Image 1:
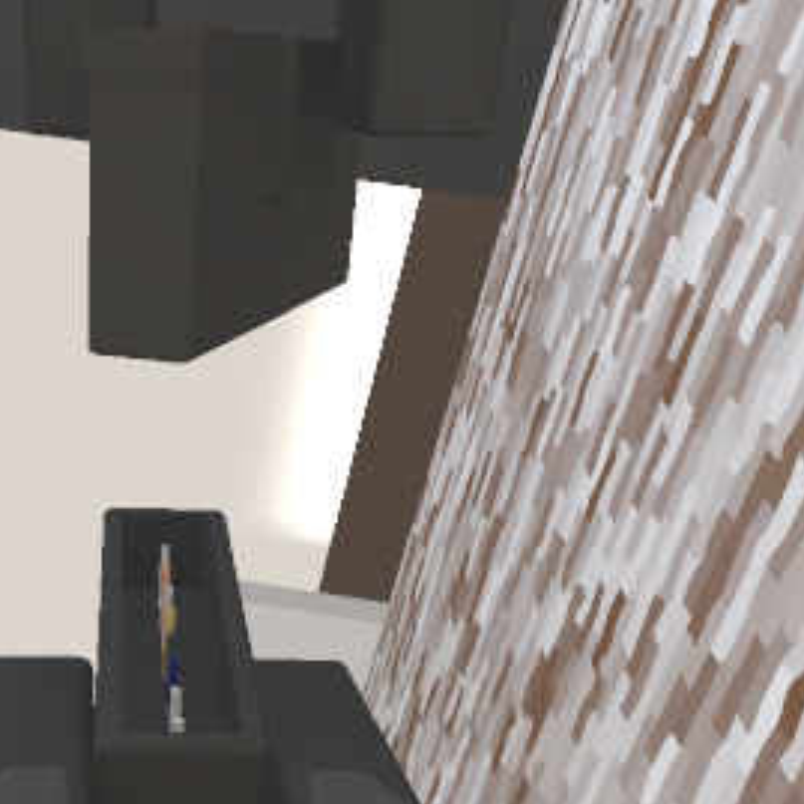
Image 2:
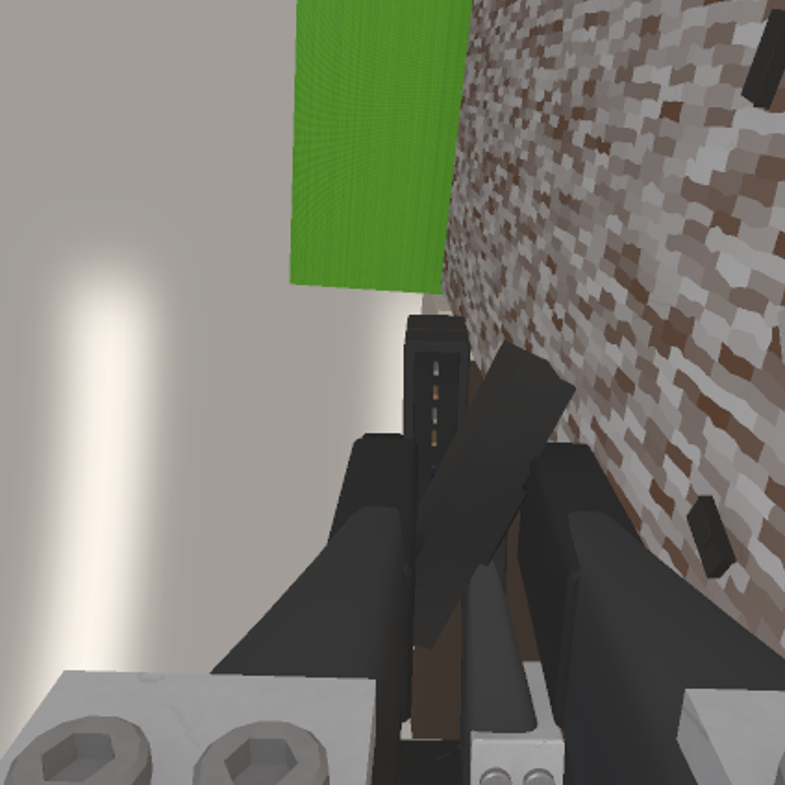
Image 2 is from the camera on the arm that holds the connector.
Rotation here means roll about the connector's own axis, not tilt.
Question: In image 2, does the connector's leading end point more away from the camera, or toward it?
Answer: Away
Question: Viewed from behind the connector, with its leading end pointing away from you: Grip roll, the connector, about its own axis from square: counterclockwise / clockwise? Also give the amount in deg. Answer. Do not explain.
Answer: Clockwise, 24.0°
